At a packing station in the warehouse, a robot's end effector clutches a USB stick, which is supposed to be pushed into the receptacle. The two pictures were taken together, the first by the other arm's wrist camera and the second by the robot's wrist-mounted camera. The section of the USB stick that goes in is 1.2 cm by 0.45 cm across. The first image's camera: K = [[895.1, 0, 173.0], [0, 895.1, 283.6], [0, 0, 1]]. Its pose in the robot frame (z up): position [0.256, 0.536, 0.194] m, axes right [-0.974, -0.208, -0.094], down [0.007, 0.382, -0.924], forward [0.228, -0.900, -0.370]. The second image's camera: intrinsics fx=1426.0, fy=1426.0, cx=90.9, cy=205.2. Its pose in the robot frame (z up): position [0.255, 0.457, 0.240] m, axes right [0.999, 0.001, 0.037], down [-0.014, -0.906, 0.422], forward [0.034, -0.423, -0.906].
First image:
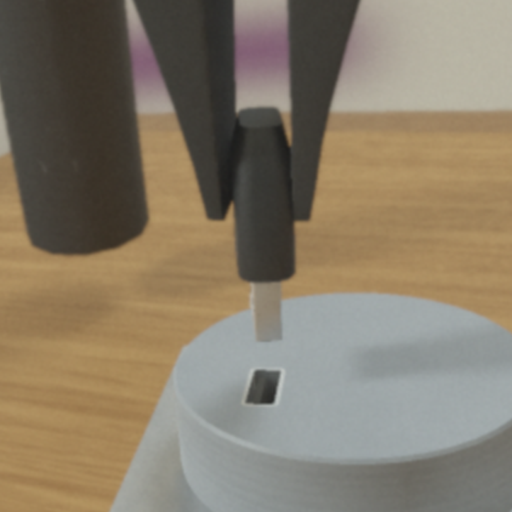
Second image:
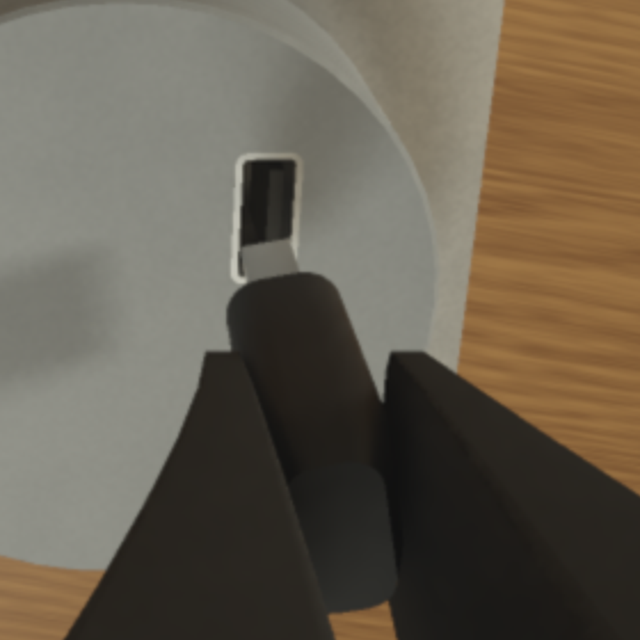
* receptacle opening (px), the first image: [263, 386]
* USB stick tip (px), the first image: [266, 325]
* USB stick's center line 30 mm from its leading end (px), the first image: [261, 160]
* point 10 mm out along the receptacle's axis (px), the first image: [260, 335]
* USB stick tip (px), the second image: [274, 301]
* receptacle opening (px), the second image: [266, 219]
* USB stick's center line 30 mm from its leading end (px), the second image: [325, 481]
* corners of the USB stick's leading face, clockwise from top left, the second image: [239, 246], [289, 237], [307, 356], [259, 364]
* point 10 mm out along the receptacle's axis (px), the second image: [282, 267]
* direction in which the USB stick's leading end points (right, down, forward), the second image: [0.00, -0.36, 0.93]
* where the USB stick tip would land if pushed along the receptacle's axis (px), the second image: [258, 250]
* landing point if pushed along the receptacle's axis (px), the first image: [269, 377]
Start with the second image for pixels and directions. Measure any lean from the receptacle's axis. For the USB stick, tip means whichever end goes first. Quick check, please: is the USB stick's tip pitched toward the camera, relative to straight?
No
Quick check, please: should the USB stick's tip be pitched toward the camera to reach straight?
Yes
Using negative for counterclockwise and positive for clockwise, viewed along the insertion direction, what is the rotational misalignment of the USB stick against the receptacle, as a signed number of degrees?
-10.8°
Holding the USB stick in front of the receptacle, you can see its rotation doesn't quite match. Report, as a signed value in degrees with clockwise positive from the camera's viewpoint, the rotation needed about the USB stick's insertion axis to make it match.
+10.8 degrees
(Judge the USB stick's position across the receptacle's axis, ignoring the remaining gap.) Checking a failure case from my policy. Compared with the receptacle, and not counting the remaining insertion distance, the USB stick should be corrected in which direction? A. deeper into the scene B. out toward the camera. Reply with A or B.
B
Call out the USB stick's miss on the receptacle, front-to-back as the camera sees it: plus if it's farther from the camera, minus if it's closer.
+3 mm
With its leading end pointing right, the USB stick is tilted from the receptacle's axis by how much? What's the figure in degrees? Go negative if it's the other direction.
0.7
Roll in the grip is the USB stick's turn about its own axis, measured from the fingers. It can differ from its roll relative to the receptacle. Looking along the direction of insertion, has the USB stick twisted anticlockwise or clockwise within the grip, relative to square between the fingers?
anticlockwise
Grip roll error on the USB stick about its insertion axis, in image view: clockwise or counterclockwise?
counterclockwise
